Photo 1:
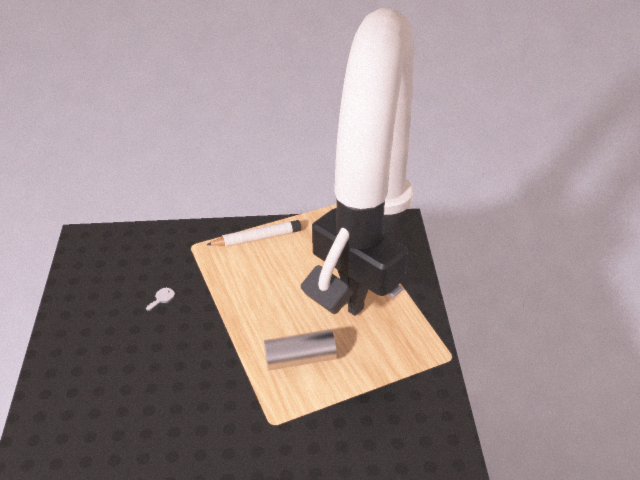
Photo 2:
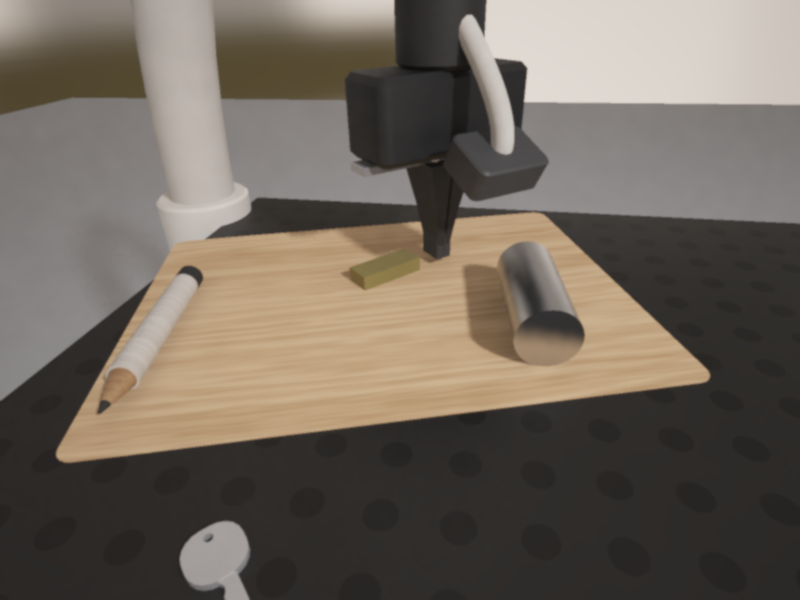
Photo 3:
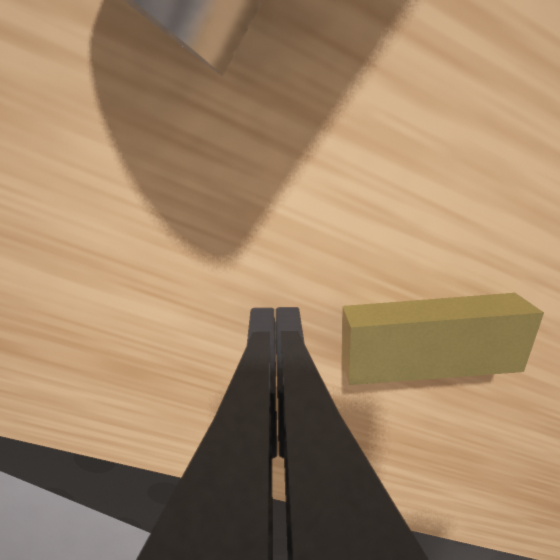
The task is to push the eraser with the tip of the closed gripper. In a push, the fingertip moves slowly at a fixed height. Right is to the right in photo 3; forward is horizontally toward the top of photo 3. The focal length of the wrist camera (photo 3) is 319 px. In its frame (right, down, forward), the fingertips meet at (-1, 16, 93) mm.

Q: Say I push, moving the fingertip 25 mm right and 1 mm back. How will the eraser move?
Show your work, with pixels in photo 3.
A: The push goes from (275, 336) to (358, 339).
In photo 3, it goes mostly right.
The center of mass is at (432, 338).
The push's line passes through the center of mass.
Pushing right, through the center of mass, slides it with almost no turn.
Answer: It slides along with almost no turn.
